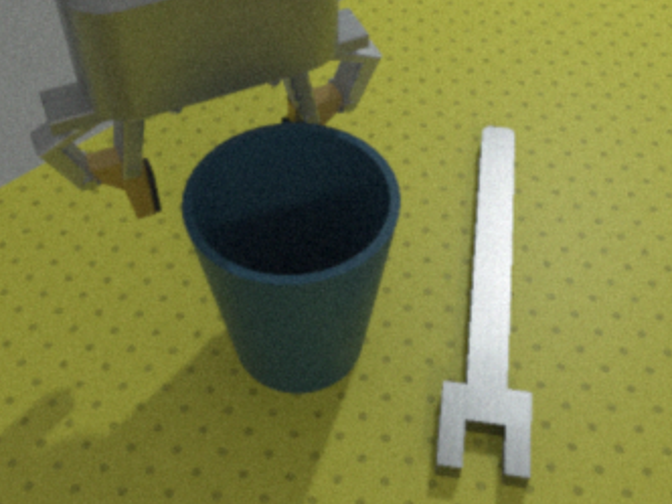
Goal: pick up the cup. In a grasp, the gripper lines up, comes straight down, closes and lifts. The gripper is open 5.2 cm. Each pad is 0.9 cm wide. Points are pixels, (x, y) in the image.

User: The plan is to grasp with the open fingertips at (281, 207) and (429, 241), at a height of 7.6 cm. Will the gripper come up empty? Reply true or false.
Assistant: false
